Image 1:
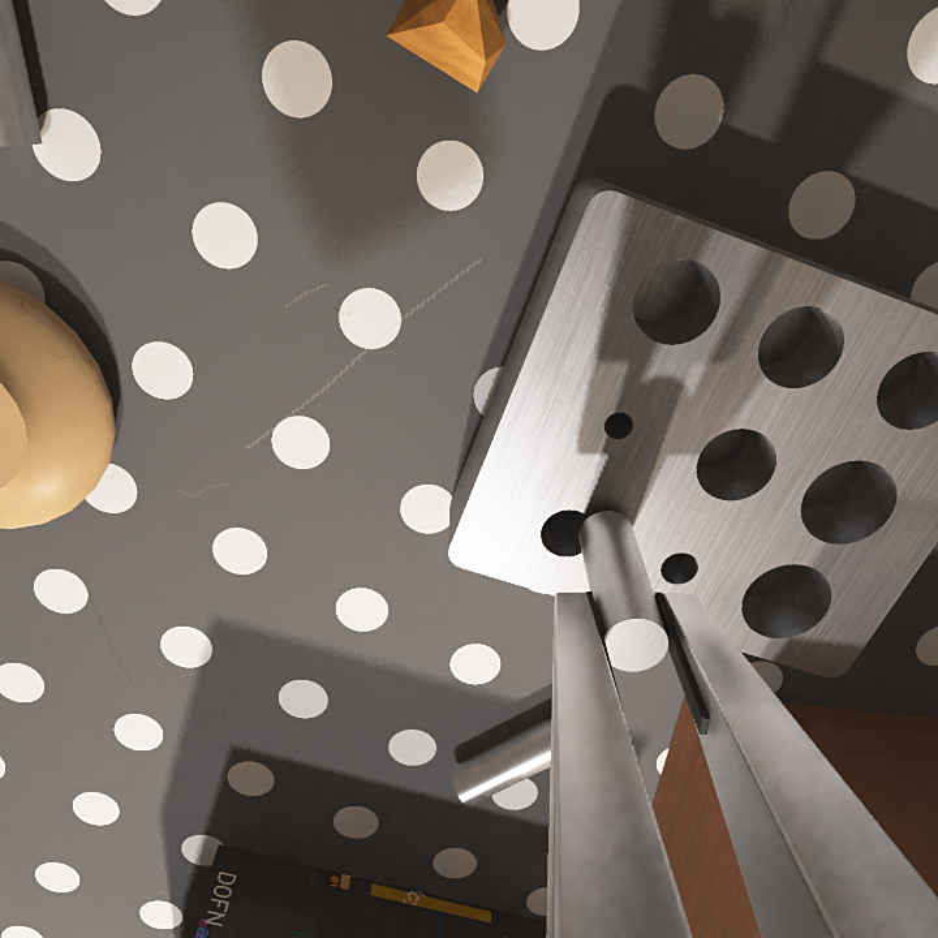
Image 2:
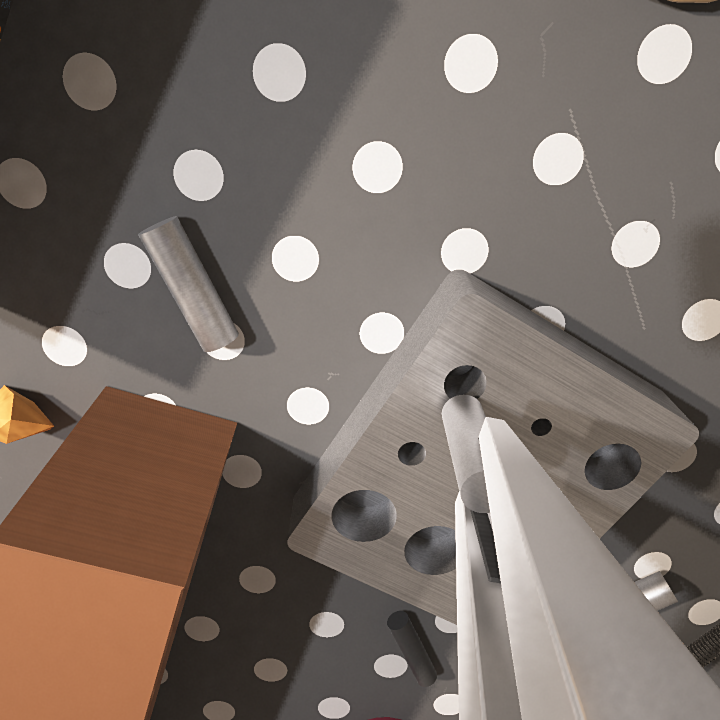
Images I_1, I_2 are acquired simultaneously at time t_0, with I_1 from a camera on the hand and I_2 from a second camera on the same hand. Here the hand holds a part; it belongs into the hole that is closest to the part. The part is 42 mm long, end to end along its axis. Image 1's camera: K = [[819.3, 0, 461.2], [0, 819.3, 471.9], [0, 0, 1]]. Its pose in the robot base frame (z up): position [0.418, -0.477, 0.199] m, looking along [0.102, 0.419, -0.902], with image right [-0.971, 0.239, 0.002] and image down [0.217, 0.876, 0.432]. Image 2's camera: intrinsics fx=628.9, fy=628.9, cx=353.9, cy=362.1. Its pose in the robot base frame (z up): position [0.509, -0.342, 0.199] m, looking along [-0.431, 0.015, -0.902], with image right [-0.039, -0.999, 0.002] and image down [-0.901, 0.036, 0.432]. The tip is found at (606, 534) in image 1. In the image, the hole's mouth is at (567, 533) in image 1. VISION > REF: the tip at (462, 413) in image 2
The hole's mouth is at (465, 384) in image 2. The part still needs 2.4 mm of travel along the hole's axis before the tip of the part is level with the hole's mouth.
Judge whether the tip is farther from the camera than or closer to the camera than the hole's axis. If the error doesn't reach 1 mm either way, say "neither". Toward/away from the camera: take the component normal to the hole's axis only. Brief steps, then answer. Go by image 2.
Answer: Image 2: tip at (462, 413), hole at (465, 384)
Image 1: tip at (606, 534), hole at (567, 533)
Let g be the gap along the axis, d the offset away from image 2's camera, and s the offset to the right in image 2
s ≈ -3.6 mm
In image 2 it looks 8.3 mm out along the axis: 0.49 g + 0.87 d + 0.02 s = 8.3
In image 1 it looks 2.2 mm out along the axis: 0.51 g - 0.25 d - 0.82 s = 2.2
Solving: g = 2.5 mm, d = 8.2 mm
So: Farther
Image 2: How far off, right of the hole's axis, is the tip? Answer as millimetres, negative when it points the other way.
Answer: -3.6
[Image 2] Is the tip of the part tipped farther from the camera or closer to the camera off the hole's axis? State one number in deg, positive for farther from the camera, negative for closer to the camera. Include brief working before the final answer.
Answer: If it were straight, the part would be seen about 32° from end-on
It's seen about 30° from end-on
Its back end leans 32 - 30 = 2° closer to the camera, so its tip points farther from the camera
So: 2
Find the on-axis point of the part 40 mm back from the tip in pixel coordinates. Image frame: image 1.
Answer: (633, 638)
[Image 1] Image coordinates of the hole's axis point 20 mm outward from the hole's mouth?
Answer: (578, 578)
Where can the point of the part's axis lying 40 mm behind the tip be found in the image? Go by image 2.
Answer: (484, 487)
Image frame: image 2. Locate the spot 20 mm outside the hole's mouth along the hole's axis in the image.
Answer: (476, 416)
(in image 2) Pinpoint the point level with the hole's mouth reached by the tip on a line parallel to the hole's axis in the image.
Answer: (461, 409)
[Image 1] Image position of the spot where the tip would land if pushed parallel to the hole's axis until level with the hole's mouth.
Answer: (604, 529)
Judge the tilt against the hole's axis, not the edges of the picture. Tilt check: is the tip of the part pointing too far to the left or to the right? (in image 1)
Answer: right
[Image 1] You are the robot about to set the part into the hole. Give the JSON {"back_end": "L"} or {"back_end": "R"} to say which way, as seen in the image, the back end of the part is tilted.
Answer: {"back_end": "L"}
